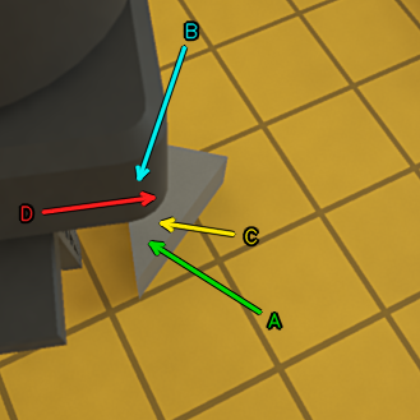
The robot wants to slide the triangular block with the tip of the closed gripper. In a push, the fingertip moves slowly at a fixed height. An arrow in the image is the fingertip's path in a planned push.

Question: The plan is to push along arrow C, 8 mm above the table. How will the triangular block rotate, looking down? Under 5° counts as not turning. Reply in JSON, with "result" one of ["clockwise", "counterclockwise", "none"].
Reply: {"result": "clockwise"}
